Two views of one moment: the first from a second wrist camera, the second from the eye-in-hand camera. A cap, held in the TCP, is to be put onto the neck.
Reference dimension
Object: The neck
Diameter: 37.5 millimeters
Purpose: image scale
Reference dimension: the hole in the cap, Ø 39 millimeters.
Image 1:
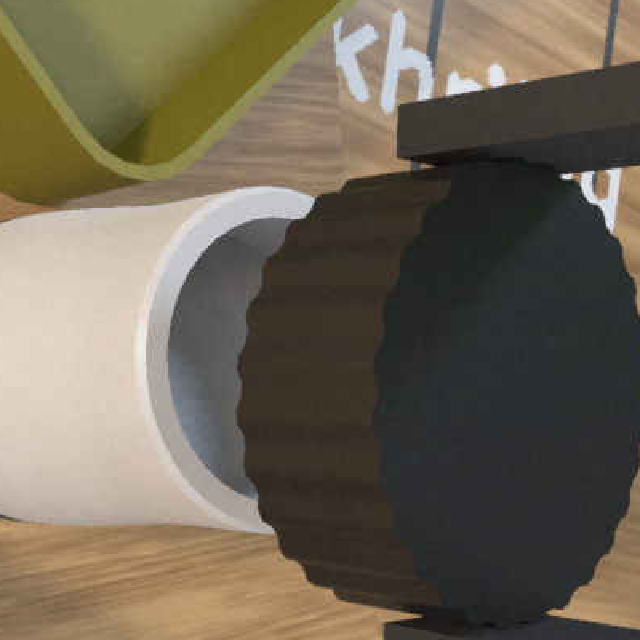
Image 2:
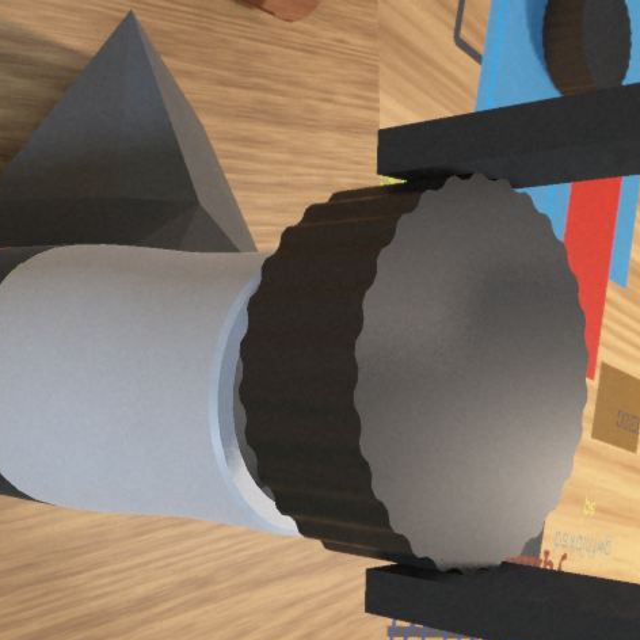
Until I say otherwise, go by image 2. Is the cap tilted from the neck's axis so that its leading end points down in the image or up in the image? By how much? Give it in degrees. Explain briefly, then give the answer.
Leading end at (372, 372)
10 mm back along its center line: (439, 374)
If it were straight, that would be at (443, 376)
The difference has a component of 2.1 px up in the image
At about 8.74 px/mm, that's 2.1 / 8.74 = 0.2 mm
Its tail end leans asin(0.2 / 10) = 1° that way, so its leading end points down in the image
Answer: down, 1 deg

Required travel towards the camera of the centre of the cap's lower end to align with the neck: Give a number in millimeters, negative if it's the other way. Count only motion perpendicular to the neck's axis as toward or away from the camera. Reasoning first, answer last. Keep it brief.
Image 2: leading end at (372, 372), neck at (313, 394)
Image 1: leading end at (394, 391), neck at (284, 360)
Let g be the gap along the axis, d the offset away from image 2's camera, and s the offset downward in image 2
s ≈ -3.2 mm
In image 2 it looks 6.9 mm out along the axis: 0.77 g + 0.63 d + 0.01 s = 6.9
In image 1 it looks 11.1 mm out along the axis: 0.65 g - 0.76 d + 0.08 s = 11.1
Solving: g = 12.5 mm, d = -4.3 mm
Answer: -4.3

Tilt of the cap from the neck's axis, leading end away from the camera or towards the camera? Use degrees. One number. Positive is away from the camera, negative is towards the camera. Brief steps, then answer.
Leading end at (372, 372)
10 mm back along its center line: (439, 374)
If it were straight, that would be at (443, 376)
The difference has a component of 3.5 px towards the camera
At about 4.78 px/mm, that's 3.5 / 4.78 = 0.7 mm
Its tail end leans asin(0.7 / 10) = 4° that way, so its leading end points away from the camera
Answer: 4
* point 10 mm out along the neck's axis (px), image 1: (347, 358)
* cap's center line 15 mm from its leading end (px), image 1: (515, 394)
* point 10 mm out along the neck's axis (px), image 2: (375, 399)
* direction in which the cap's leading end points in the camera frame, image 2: [-0.70, -0.04, 0.71]
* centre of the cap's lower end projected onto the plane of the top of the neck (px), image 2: (294, 368)
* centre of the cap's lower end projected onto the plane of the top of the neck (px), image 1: (312, 392)
